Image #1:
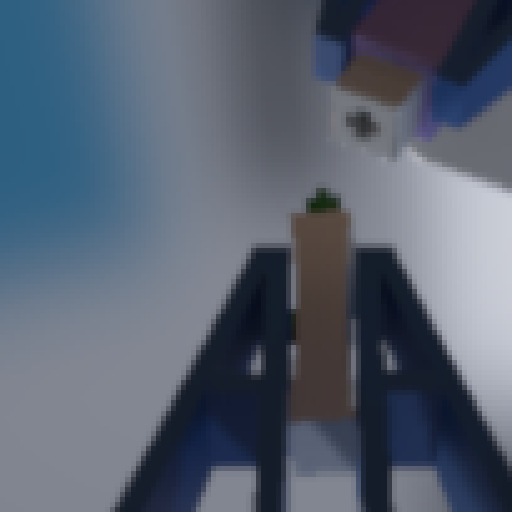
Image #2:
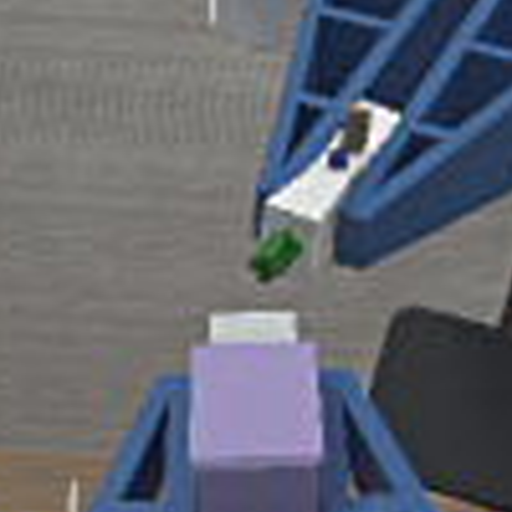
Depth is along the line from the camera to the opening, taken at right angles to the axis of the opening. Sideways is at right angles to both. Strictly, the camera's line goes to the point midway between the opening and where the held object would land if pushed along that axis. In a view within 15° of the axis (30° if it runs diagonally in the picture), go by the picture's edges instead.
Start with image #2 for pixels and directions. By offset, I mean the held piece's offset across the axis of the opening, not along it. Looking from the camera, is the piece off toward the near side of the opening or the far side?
Near side
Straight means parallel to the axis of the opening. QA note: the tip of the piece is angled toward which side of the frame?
Left
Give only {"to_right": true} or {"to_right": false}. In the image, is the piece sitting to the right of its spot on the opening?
{"to_right": true}
